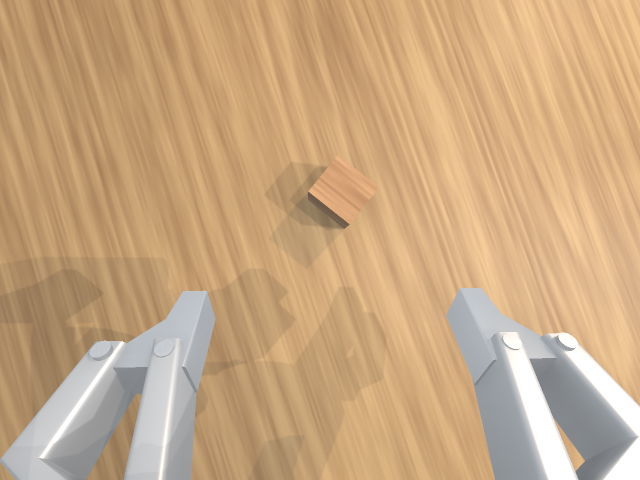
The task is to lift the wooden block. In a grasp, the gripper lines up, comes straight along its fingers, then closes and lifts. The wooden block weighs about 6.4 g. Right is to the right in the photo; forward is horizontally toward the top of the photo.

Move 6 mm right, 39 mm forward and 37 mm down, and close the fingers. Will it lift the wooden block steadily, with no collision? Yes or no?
No

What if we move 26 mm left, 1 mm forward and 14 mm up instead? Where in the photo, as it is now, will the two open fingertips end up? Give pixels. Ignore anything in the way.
(98, 311) and (386, 307)

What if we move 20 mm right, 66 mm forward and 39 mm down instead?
(283, 147) and (450, 150)

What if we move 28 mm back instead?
(209, 396) and (454, 389)

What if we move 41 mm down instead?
(238, 293) and (410, 291)

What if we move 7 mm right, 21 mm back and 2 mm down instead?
(235, 370) and (472, 364)

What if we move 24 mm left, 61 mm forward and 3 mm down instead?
(144, 121) and (374, 125)

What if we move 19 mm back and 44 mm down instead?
(238, 335) and (409, 332)
